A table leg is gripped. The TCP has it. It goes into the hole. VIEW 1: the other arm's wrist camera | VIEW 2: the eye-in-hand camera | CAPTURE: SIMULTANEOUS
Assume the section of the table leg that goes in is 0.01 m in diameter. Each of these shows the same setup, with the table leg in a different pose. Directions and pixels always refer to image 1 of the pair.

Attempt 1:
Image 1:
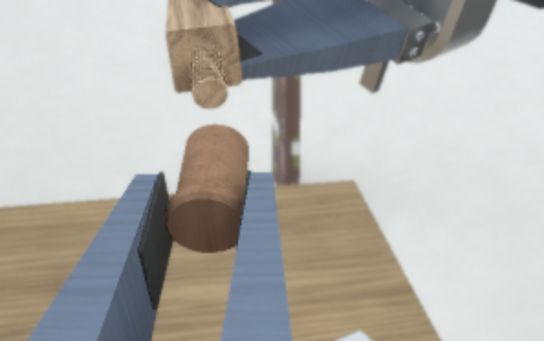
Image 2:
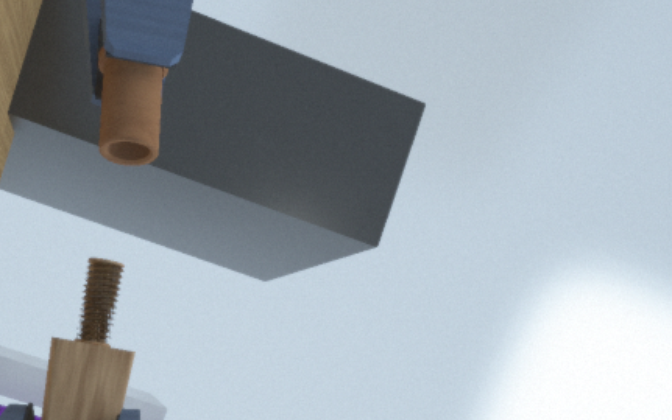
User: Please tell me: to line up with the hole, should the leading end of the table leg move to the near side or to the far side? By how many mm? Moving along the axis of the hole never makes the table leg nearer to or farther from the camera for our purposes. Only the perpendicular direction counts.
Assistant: near side, 4.4 mm
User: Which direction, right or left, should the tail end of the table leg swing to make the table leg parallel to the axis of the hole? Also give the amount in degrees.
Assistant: right, 9 deg

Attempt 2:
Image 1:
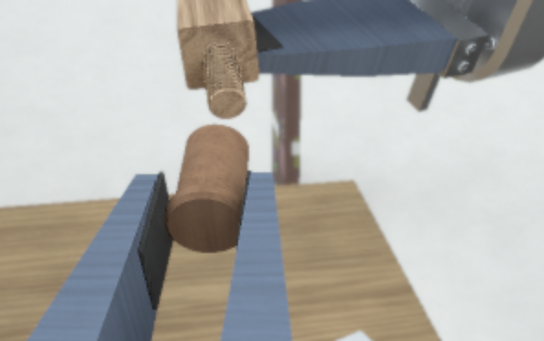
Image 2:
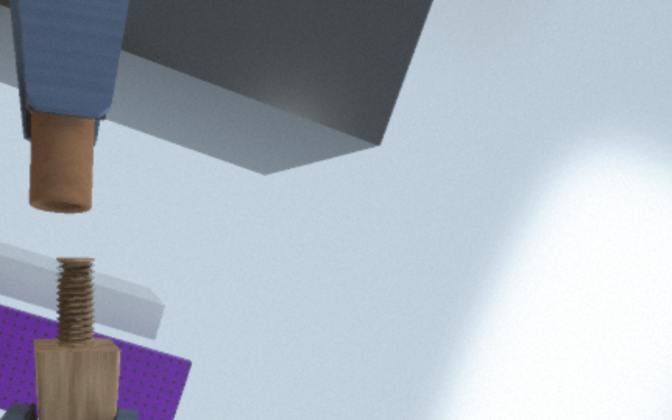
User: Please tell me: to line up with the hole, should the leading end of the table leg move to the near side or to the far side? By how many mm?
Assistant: far side, 4.3 mm
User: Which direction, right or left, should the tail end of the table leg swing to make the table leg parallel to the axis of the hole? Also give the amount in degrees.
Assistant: right, 10 deg
